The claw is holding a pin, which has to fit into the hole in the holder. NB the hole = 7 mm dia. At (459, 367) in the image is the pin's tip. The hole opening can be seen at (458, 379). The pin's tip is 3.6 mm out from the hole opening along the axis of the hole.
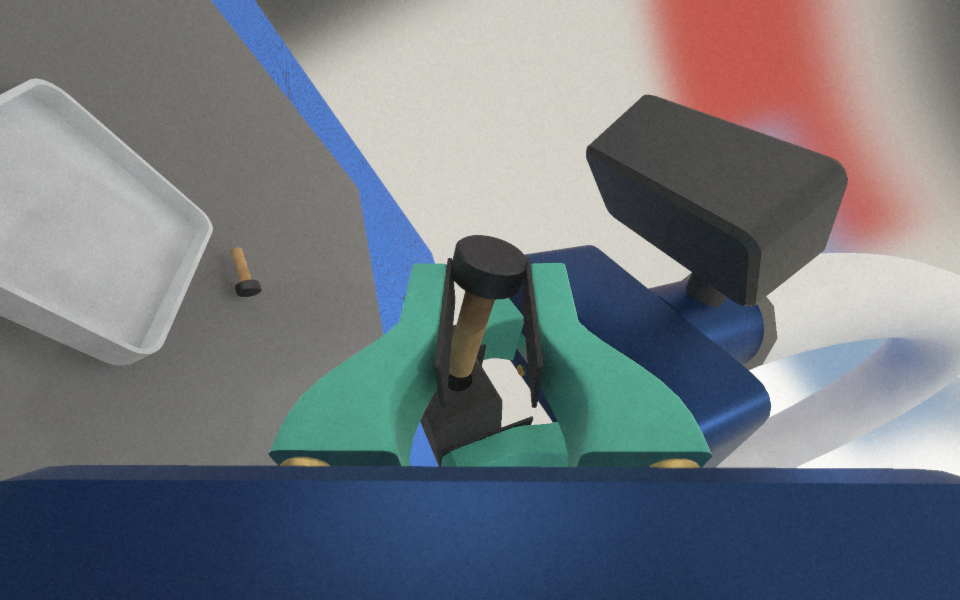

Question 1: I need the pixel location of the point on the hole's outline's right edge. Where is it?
(472, 378)

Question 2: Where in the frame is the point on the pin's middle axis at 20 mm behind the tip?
(477, 305)

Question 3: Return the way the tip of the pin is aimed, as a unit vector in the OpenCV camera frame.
[-0.24, 0.78, 0.58]

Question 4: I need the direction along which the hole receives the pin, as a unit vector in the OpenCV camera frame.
[0.01, 0.71, 0.70]

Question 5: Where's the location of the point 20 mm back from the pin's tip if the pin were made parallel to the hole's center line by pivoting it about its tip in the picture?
(453, 311)

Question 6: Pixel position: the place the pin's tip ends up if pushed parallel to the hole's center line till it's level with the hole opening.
(459, 375)

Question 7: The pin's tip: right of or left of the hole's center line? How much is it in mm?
0.3 mm right

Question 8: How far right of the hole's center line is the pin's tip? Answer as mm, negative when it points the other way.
0.3

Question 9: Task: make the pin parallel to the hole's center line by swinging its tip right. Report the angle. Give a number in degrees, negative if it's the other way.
15

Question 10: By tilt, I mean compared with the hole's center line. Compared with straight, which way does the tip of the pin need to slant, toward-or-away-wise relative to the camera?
Away from the camera

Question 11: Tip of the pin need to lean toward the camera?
No

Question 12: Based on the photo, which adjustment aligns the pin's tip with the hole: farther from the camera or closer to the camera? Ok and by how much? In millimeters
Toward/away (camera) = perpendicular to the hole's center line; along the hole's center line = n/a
1.2 mm closer

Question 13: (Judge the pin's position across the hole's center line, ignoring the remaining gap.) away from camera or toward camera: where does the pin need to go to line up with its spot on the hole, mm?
toward camera, 1.2 mm

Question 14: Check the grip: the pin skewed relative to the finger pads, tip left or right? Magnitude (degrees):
14° left
